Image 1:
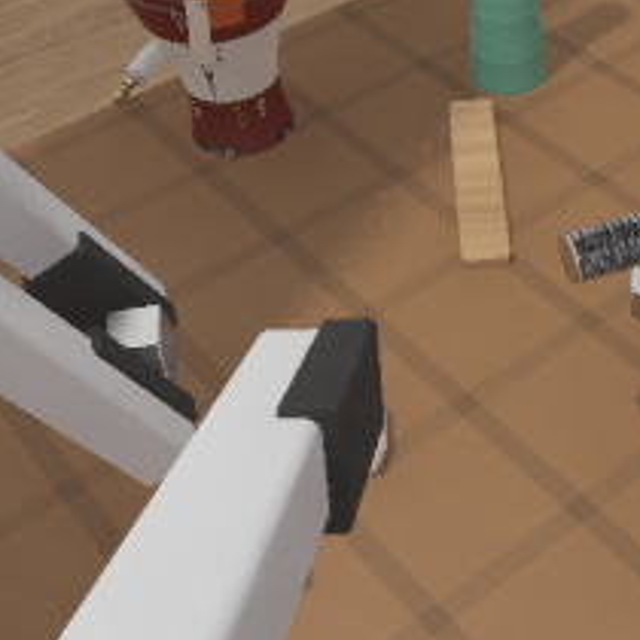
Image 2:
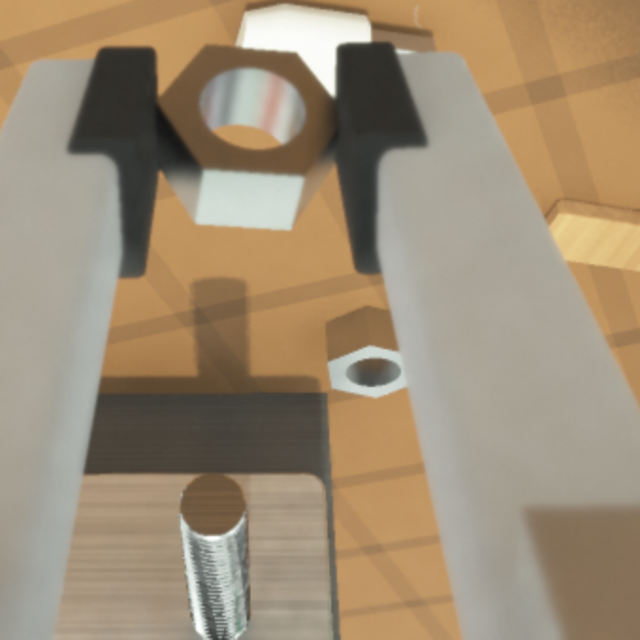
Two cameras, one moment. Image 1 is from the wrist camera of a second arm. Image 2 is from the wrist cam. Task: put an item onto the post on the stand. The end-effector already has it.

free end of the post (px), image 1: (567, 259)
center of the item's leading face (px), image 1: (170, 357)
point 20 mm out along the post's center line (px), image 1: (479, 282)
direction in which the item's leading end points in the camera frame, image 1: [0.98, -0.16, 0.14]
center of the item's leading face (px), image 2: (241, 163)
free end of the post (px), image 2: (212, 505)
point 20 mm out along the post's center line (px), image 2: (208, 448)
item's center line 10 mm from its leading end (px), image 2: (252, 108)
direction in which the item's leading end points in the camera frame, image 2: [-0.12, 0.68, 0.72]
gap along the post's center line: 84.9 mm
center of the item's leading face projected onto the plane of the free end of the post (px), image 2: (249, 483)
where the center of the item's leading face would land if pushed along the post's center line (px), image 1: (557, 253)
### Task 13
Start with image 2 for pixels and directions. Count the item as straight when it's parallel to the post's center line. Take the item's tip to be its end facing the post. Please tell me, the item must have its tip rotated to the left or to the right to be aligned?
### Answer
To the right.
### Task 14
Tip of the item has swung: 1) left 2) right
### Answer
1
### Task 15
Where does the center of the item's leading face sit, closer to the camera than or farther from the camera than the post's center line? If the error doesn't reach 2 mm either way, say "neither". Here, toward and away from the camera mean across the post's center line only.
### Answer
farther
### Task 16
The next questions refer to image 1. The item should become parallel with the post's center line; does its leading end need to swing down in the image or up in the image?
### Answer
up
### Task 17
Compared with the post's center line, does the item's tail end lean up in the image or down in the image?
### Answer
up
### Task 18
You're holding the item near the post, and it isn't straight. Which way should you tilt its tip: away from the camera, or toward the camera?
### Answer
away
